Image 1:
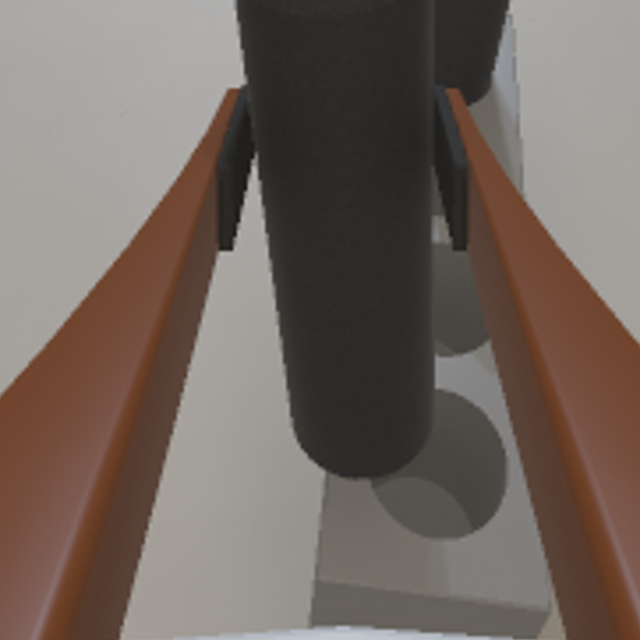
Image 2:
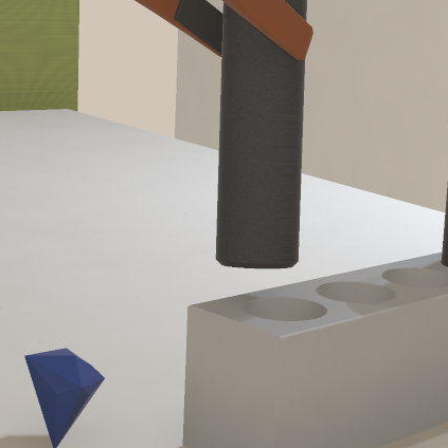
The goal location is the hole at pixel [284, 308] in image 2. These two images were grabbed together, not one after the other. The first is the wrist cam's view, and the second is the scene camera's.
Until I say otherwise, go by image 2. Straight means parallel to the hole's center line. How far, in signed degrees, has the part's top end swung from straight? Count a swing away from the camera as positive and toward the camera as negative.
+9.1°

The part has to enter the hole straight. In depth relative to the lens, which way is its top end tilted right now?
Away from the lens

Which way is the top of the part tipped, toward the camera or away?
away

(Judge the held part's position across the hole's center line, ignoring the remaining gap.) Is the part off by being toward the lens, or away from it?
Away from the lens, 13.6 mm.

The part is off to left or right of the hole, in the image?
Left

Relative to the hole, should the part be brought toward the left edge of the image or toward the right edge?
It should be brought toward the right edge.
